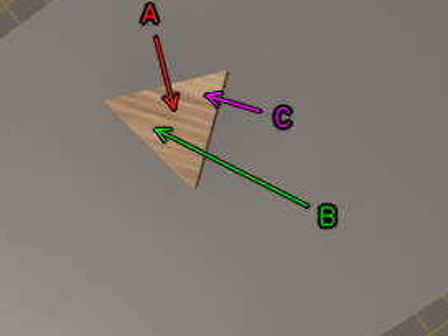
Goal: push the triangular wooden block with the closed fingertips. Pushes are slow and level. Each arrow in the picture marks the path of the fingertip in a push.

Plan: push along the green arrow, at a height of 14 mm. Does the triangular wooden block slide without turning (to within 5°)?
No
